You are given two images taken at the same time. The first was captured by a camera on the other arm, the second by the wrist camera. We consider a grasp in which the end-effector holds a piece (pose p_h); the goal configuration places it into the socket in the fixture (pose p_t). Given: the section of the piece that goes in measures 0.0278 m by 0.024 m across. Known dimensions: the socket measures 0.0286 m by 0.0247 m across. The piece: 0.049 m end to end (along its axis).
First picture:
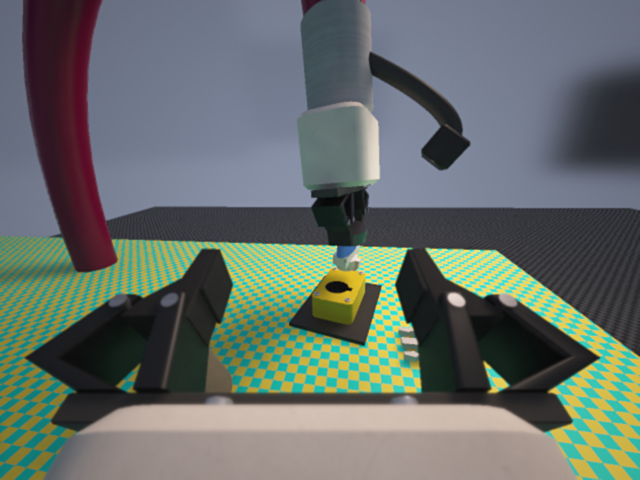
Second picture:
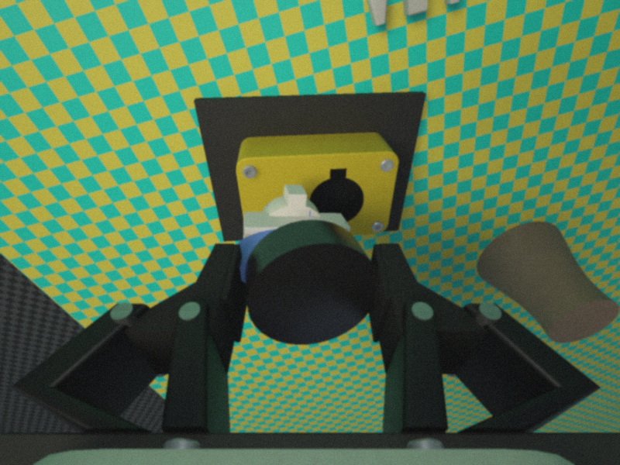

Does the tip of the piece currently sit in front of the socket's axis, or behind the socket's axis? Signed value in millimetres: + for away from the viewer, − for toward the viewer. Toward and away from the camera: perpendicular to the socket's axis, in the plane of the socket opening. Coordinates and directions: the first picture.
20.6
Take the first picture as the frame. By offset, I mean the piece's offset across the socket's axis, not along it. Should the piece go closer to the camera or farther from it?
Closer
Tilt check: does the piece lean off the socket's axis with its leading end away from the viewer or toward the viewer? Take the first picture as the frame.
Away
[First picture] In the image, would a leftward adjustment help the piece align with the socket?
Yes
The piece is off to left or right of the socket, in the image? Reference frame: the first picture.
Right
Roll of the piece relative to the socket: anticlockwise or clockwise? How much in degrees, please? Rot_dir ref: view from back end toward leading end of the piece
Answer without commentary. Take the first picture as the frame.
Clockwise, 8°
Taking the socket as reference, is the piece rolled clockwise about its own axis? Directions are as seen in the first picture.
Yes
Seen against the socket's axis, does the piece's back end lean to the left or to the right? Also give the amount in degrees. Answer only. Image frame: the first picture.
Right, 5°
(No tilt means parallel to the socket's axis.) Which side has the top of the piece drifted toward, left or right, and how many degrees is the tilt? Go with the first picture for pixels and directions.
Right, 5°
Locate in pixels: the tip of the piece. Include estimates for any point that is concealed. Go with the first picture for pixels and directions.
[345, 266]
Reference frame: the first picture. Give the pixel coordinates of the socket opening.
[336, 286]
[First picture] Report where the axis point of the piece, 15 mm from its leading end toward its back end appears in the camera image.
[346, 254]
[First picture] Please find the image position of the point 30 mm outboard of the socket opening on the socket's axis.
[336, 260]
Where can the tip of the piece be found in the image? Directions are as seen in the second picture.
[287, 217]
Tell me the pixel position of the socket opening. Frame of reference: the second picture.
[336, 202]
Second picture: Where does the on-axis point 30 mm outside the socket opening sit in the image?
[350, 244]
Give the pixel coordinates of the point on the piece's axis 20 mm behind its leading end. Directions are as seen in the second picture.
[296, 243]
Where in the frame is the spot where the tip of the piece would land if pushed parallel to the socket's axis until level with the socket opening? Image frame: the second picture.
[286, 200]
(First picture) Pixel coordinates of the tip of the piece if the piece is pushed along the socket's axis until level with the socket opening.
[345, 277]
